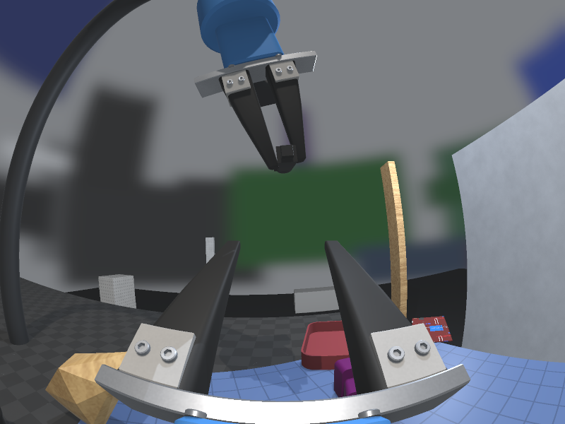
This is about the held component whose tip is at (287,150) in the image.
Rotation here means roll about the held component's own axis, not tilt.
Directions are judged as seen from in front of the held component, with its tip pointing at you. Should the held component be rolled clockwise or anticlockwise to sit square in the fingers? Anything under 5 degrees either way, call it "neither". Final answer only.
anticlockwise
